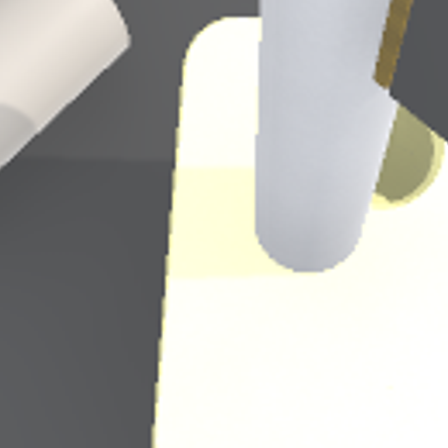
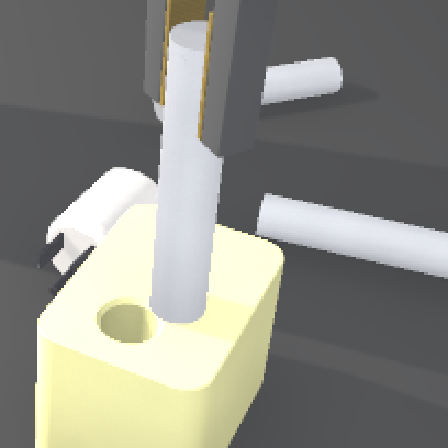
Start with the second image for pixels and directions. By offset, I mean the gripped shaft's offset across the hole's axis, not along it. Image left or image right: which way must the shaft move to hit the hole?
Image left

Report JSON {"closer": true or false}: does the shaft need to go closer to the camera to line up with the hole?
{"closer": true}

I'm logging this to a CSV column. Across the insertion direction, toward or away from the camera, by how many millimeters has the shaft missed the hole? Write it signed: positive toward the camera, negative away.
-8

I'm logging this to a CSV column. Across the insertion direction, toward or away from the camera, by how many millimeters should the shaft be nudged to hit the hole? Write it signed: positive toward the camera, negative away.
8
